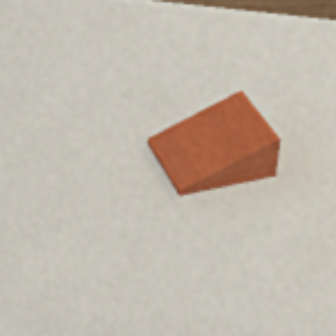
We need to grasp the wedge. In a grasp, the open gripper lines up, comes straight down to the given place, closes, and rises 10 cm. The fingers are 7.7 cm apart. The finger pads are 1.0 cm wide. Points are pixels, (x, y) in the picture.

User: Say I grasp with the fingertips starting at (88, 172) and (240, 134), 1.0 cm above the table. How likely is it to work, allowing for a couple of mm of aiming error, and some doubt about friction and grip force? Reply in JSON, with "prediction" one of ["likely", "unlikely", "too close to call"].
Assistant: {"prediction": "unlikely"}
